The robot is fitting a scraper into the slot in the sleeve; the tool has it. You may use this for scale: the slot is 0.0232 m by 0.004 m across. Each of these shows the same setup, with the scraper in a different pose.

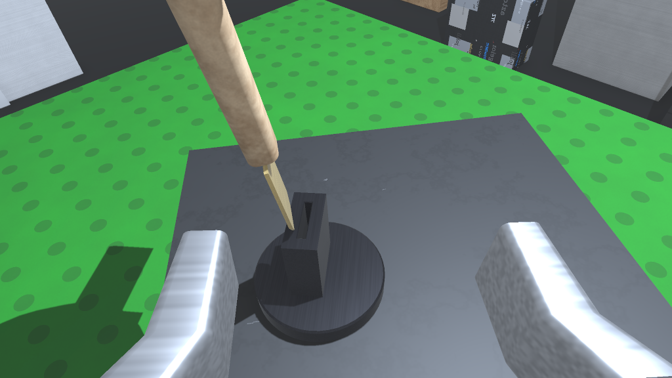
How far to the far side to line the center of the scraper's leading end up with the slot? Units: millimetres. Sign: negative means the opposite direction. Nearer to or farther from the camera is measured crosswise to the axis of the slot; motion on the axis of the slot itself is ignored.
-1.2

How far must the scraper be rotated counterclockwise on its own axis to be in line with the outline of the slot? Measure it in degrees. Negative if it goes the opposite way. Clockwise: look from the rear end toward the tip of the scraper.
-16

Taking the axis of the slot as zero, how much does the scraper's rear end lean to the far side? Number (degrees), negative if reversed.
-10

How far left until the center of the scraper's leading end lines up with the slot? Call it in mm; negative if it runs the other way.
-6.3

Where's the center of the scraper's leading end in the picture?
[291, 217]

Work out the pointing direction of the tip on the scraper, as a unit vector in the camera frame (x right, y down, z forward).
[0.13, 0.55, 0.83]

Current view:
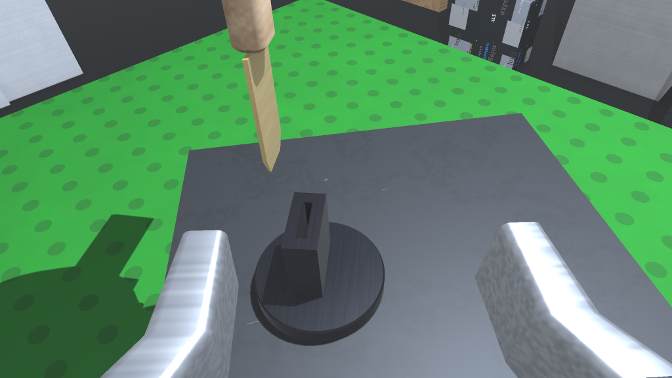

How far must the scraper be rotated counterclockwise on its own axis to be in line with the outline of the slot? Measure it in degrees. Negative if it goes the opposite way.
3

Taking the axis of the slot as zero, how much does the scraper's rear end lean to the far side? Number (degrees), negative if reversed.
0

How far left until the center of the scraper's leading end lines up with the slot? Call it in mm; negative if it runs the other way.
-8.8

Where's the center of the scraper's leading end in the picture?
[274, 160]

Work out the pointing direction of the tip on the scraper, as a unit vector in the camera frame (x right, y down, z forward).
[0.03, 0.70, 0.71]

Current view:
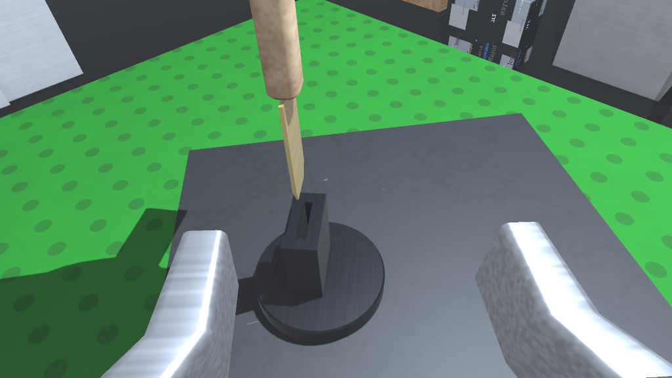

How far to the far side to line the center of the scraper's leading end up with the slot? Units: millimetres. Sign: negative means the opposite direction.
-0.9

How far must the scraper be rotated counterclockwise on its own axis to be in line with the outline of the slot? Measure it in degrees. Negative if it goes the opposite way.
0

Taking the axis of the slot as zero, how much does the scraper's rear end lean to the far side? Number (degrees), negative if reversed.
0

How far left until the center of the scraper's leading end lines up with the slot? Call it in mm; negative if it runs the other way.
0.0

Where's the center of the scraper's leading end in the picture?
[300, 188]

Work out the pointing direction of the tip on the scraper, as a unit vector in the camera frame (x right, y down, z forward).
[0.04, 0.70, 0.71]

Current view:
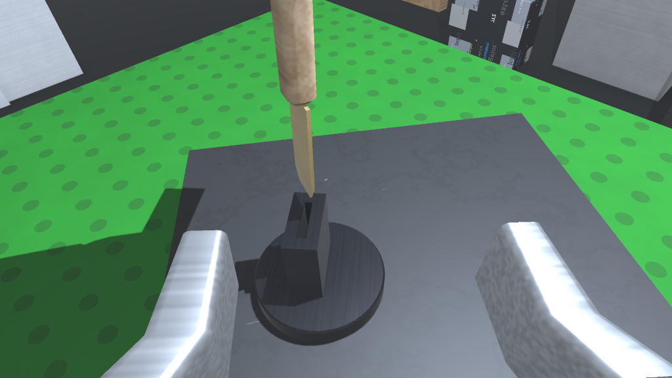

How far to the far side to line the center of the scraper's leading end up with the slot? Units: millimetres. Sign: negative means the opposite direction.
-11.1

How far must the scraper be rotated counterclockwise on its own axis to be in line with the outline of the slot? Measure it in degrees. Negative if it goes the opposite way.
-31

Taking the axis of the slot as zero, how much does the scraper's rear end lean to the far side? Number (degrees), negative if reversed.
2

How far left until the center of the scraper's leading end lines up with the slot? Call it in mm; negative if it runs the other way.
2.4

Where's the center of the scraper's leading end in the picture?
[305, 188]

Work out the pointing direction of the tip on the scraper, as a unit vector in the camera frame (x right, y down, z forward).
[0.01, 0.73, 0.69]

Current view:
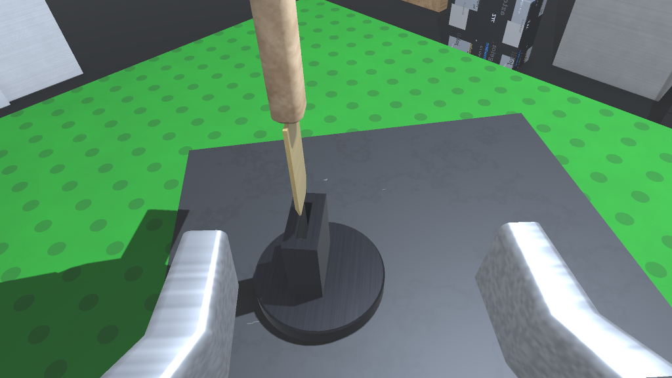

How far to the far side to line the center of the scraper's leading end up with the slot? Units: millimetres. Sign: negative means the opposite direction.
0.0

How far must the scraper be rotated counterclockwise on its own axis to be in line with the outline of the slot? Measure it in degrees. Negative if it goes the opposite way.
0

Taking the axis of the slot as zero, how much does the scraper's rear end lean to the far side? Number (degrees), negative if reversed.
0

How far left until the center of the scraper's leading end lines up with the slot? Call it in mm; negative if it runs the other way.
0.0

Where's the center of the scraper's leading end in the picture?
[302, 204]

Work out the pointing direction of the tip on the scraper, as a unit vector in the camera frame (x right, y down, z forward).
[0.04, 0.70, 0.71]

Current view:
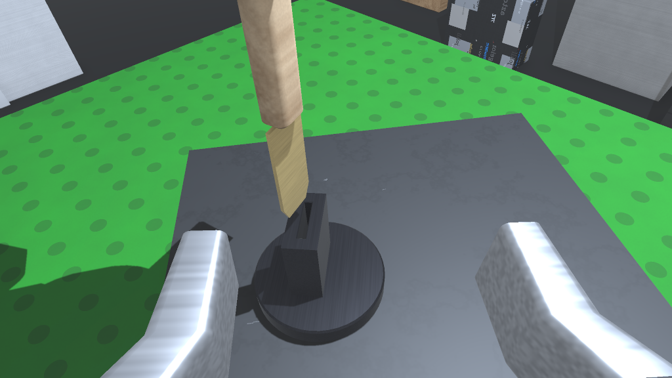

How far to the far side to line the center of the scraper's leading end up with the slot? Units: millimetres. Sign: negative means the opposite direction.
1.5

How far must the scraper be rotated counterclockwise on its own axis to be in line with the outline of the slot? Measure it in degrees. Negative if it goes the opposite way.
23

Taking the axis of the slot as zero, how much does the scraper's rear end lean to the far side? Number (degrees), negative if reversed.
-1

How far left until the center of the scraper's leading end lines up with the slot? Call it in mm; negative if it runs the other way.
-2.8

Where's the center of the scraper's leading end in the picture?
[297, 207]

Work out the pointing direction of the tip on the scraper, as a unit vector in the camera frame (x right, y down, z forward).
[0.04, 0.69, 0.72]

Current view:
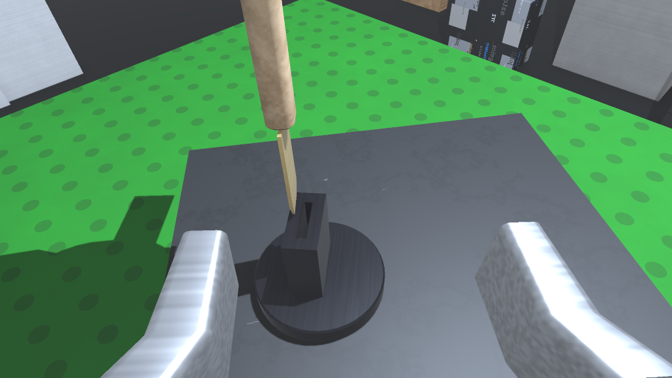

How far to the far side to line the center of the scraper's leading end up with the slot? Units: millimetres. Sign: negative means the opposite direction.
-10.9

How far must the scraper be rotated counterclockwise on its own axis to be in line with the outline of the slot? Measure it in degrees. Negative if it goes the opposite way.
-6

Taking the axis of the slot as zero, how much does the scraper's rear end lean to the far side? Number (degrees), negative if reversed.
0

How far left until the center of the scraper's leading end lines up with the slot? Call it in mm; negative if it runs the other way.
-3.7

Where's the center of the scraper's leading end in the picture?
[294, 203]

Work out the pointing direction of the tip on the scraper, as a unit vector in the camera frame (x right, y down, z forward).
[0.04, 0.70, 0.71]

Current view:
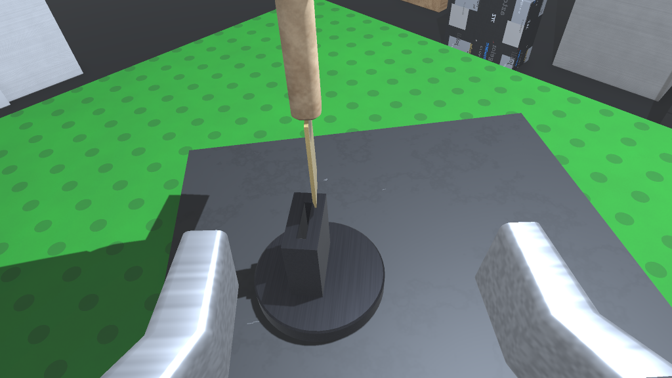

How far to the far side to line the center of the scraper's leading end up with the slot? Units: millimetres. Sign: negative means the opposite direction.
-9.2

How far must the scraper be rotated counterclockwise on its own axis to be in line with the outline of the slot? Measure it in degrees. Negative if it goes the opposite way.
-7

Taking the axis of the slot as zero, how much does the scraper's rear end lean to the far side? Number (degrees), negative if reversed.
0

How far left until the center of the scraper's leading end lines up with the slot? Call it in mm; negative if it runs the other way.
6.8

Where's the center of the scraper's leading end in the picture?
[316, 197]

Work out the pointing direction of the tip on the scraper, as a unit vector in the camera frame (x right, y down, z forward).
[0.04, 0.70, 0.71]
